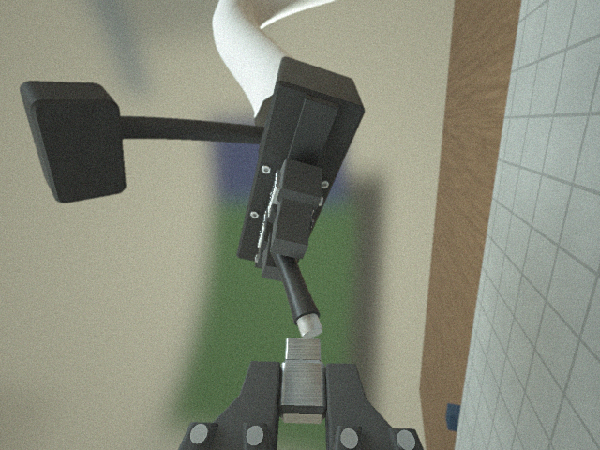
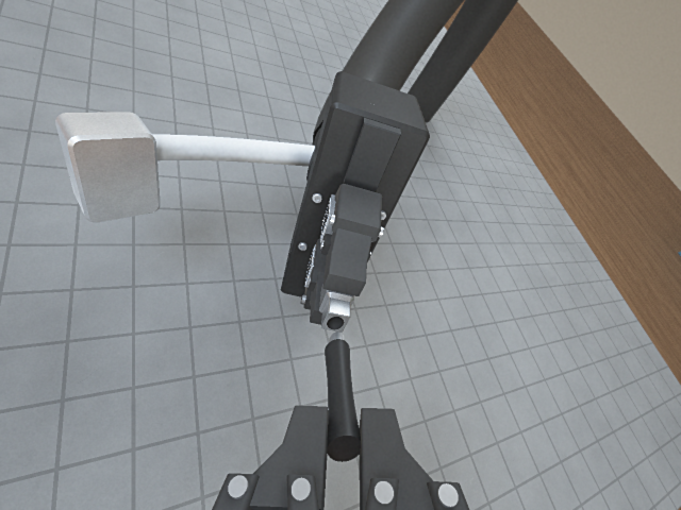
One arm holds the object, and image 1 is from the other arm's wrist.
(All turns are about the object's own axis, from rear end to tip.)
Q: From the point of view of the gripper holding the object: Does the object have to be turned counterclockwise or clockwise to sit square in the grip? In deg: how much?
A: Counterclockwise, 15 degrees

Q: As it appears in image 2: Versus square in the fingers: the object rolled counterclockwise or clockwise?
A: Clockwise

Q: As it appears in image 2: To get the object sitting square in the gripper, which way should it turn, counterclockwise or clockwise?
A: Counterclockwise
